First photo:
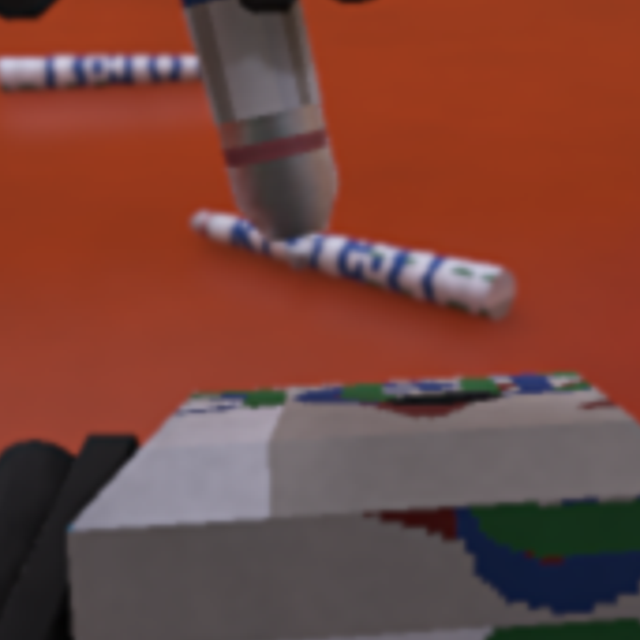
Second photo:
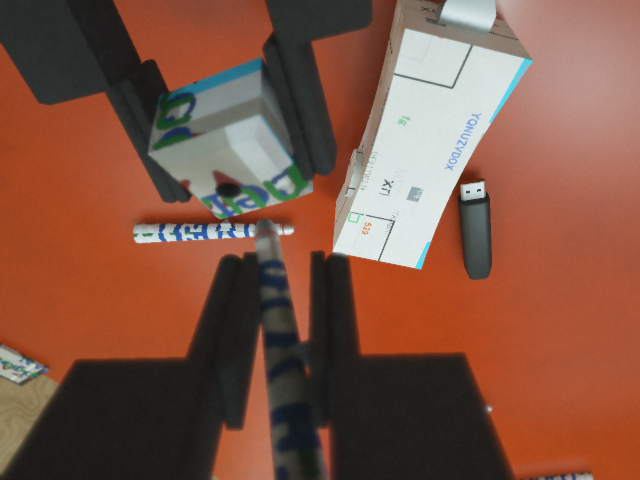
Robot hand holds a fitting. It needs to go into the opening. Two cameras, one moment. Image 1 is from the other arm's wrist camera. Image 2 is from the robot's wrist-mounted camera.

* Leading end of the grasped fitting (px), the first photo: [297, 235]
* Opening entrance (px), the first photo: [444, 398]
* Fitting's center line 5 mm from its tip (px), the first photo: [268, 115]
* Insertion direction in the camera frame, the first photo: [0.05, 1.00, 0.09]
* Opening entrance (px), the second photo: [228, 190]
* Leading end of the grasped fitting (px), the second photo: [264, 223]
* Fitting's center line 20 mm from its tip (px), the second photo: [278, 323]
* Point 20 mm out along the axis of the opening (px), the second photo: [222, 292]
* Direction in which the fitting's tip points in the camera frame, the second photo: [-0.18, -0.77, 0.62]
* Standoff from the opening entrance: 7 mm
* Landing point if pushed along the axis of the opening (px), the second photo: [264, 192]
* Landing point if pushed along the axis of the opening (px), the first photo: [306, 396]

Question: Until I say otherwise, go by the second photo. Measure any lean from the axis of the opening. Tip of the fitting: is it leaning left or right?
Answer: Left.

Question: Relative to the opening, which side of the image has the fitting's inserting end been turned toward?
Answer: Left

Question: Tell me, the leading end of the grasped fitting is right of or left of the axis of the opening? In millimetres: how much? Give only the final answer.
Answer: 7 mm right

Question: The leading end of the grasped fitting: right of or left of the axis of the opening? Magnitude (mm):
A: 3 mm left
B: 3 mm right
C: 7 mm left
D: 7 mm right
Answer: D

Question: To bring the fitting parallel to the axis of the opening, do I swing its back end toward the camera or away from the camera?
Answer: Away

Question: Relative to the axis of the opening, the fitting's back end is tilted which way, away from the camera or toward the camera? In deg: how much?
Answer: 9.0° toward

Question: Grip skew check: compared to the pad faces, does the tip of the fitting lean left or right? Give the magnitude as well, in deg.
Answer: 9.8° left

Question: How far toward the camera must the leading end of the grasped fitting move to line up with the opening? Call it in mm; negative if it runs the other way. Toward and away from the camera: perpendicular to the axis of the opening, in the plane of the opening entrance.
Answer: 0

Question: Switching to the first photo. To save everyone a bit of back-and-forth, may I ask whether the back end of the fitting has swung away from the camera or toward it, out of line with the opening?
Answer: Toward
